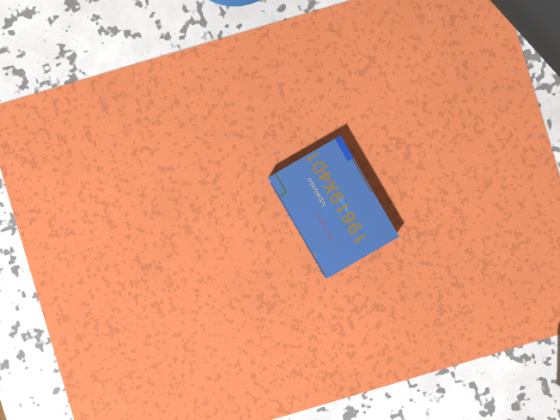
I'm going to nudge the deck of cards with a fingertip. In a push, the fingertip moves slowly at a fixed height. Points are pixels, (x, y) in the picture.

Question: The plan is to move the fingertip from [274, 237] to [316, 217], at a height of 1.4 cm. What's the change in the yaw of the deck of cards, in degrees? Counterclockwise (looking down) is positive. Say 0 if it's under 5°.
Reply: 0
